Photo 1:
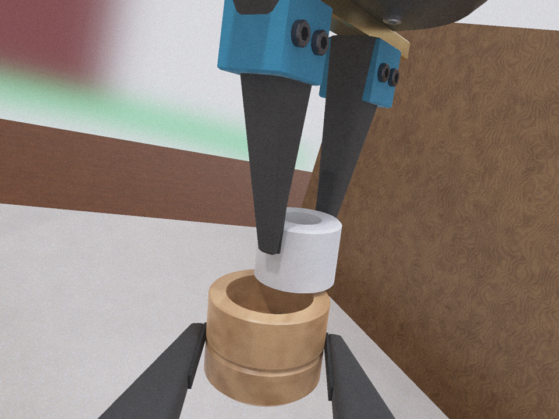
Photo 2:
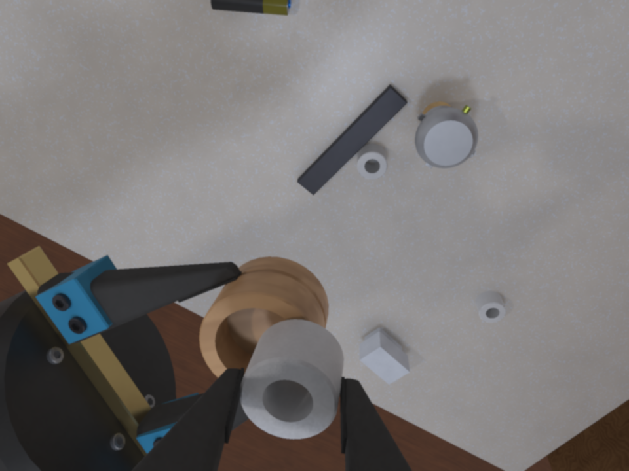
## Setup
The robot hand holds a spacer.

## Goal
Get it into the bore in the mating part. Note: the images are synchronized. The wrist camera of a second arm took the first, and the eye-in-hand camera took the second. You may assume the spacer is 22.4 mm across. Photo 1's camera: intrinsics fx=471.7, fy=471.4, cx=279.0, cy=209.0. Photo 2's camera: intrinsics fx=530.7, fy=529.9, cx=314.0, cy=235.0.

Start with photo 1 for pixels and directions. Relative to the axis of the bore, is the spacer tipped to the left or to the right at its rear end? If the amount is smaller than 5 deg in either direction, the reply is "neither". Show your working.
Leading end at [294, 275]
10 mm back along its center line: [298, 241]
If it were straight, that would be at [298, 241]
The difference has a component of 0.0 px to the right
At about 3.67 px/mm, that's 0.0 / 3.67 = 0.0 mm
Its rear end leans asin(0.0 / 10) = 0° that way
So: neither

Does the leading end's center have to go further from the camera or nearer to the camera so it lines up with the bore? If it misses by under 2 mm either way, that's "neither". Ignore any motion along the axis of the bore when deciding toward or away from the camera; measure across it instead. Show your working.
Photo 1: leading end at [294, 275], bore at [270, 292]
Photo 2: leading end at [299, 358], bore at [258, 347]
Let g be the gap along the axis, d the offset away from photo 1's camera, and s the offset to the right in photo 1
s ≈ 5.9 mm
In photo 1 it looks 5.4 mm out along the axis: 0.9 g + 0.43 d - 0.01 s = 5.4
In photo 2 it looks -1.4 mm out along the axis: 0.59 g - 0.6 d + 0.55 s = -1.4
Solving: g = 1.6 mm, d = 9.3 mm
So: nearer
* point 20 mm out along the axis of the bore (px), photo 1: [277, 219]
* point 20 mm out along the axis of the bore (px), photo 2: [237, 397]
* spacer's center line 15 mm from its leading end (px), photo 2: [289, 396]
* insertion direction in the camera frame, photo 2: [0.13, -0.36, 0.92]
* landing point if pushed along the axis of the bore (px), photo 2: [300, 354]
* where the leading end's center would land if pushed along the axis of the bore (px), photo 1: [293, 280]
